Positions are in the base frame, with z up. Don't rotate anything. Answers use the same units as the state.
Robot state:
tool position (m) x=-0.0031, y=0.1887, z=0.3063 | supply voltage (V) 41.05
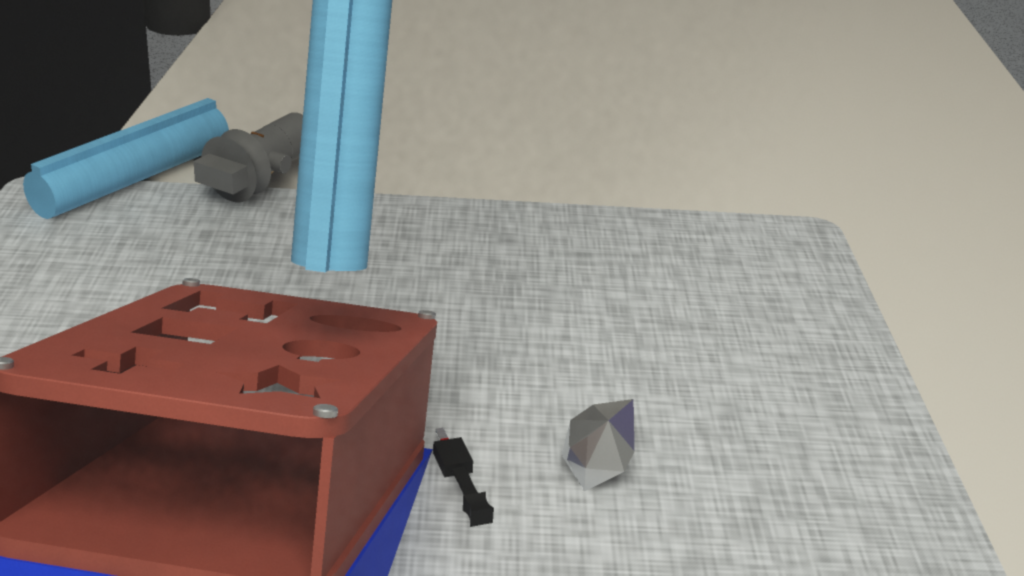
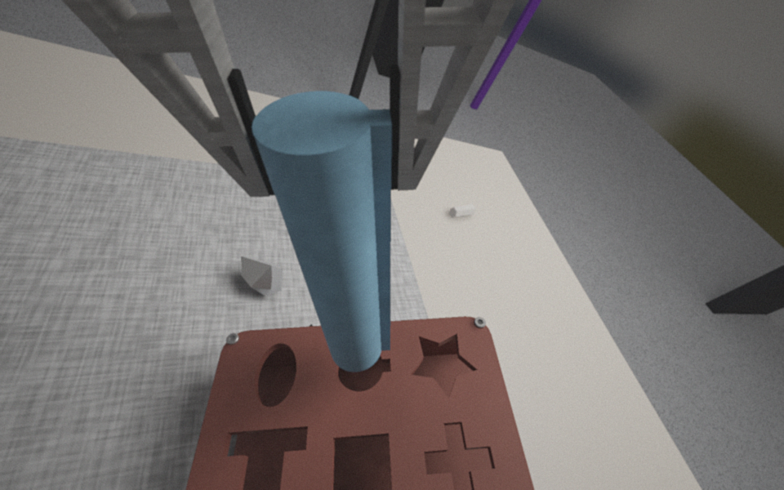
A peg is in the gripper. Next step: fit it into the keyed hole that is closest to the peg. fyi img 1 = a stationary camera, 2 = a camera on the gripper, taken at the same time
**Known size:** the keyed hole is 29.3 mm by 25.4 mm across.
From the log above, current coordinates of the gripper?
x=-0.0031, y=0.1887, z=0.3063

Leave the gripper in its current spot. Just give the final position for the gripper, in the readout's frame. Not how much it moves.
x=-0.0031, y=0.1887, z=0.3063
